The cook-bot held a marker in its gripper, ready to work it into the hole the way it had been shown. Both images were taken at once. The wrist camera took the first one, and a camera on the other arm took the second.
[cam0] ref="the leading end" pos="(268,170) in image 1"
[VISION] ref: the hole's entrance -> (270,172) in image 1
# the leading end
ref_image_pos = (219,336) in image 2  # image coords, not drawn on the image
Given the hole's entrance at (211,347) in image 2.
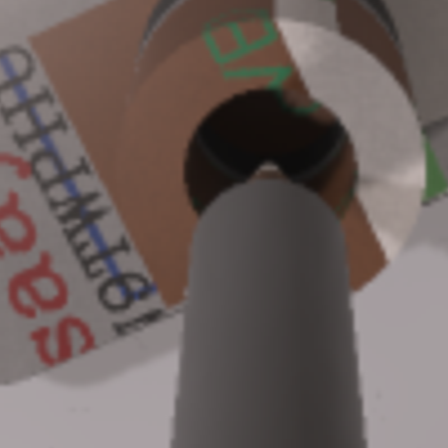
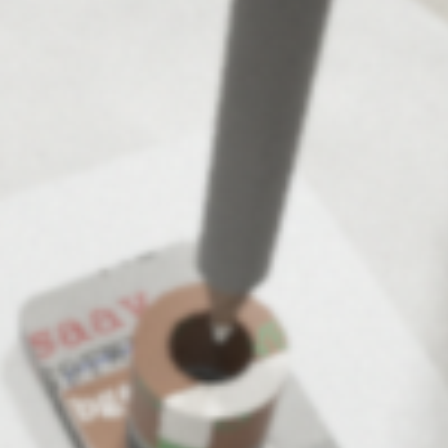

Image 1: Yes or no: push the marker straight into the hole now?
Yes. It's lined up and straight, so slide it straight in.
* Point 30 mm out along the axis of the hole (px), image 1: (271,272)
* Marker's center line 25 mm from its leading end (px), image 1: (268,253)
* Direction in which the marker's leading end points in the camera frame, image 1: [0.00, -0.38, 0.92]
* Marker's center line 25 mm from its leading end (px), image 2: (233,262)
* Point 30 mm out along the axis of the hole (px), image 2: (227,257)
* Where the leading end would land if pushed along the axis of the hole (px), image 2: (217,346)
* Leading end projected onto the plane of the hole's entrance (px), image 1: (268,160)
